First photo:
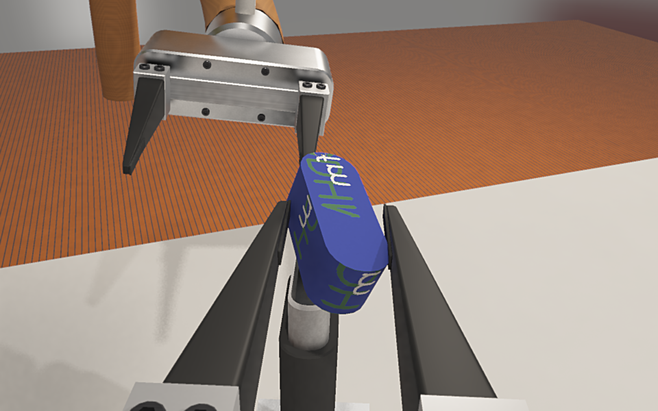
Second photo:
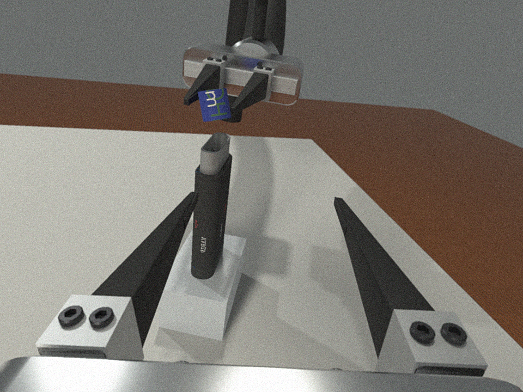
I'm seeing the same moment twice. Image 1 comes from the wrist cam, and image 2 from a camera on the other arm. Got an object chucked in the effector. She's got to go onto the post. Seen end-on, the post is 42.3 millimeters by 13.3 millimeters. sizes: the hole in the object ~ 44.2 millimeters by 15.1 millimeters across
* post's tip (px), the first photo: (312,269)
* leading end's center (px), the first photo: (322,250)
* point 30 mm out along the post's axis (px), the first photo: (313,190)
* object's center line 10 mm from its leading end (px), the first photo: (333,227)
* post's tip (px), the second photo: (216,142)
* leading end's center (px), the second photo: (216,118)
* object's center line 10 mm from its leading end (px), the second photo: (213,104)
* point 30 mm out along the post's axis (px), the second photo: (219,100)
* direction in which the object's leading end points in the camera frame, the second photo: [0.14, 0.95, 0.29]
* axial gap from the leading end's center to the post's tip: 14.1 mm
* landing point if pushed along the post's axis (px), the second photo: (215,137)
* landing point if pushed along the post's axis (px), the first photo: (321,286)
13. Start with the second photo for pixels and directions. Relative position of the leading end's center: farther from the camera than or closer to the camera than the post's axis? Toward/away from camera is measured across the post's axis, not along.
farther
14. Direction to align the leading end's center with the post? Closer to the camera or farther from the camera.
closer
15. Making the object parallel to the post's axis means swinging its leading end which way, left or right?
left
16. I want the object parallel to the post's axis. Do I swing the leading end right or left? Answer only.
left
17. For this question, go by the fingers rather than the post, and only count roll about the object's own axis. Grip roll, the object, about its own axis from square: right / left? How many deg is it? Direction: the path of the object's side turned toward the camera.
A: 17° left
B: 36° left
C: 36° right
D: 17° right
D
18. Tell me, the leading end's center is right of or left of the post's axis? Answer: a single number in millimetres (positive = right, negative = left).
-1.4
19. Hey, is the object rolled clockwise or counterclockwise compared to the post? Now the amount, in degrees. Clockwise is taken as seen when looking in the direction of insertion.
19° counterclockwise
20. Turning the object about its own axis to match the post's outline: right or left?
left
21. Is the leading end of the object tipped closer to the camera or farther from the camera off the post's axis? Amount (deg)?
15° closer
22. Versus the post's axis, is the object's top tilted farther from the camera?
yes
